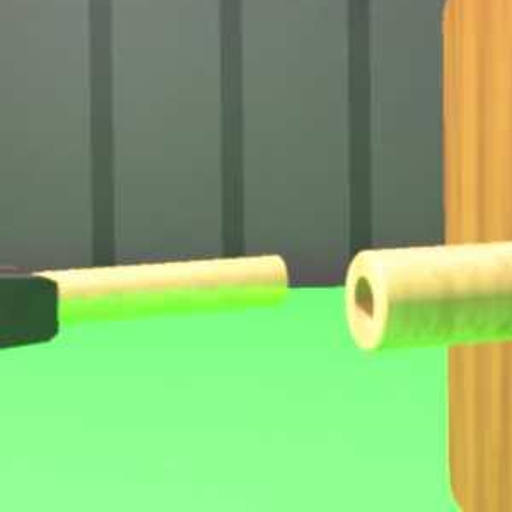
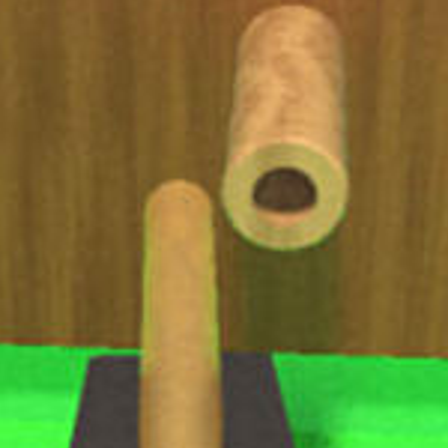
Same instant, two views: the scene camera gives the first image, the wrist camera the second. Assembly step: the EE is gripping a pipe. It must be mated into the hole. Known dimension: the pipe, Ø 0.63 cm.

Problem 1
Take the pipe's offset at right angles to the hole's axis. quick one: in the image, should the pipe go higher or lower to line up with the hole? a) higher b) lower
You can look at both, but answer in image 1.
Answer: b
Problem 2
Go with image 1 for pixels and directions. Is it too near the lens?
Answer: No
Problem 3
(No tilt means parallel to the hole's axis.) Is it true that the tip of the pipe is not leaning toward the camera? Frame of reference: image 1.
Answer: Yes
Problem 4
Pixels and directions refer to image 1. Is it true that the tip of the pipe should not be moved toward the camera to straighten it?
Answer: No
